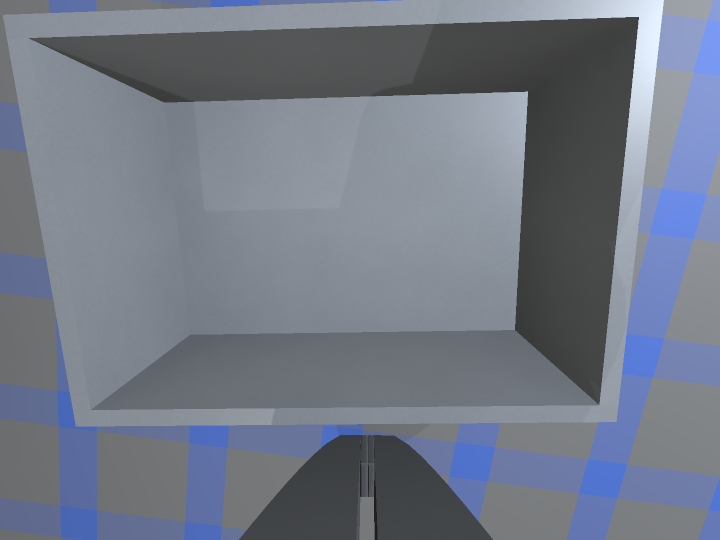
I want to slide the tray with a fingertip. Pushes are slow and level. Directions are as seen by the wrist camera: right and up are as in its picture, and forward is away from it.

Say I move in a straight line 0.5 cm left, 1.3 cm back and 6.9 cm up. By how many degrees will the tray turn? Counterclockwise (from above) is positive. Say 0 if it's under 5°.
0
